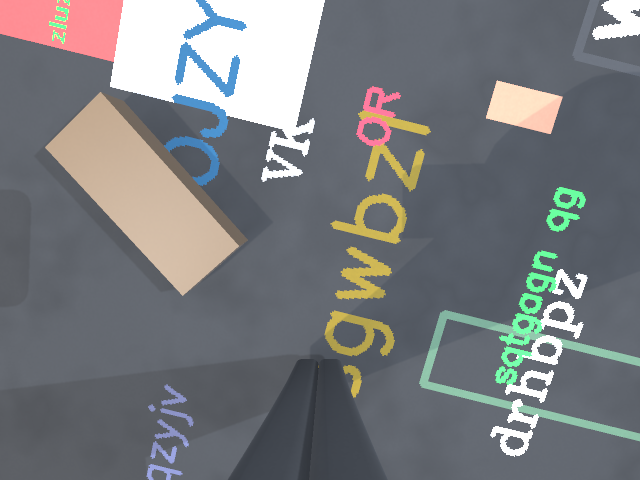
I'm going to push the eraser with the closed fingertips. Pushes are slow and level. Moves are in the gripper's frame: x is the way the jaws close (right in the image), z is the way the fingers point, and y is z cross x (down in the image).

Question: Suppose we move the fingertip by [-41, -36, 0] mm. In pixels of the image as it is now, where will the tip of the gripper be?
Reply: [173, 257]

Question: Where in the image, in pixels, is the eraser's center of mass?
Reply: [152, 196]

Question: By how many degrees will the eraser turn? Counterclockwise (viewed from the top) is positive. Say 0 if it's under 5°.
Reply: -15
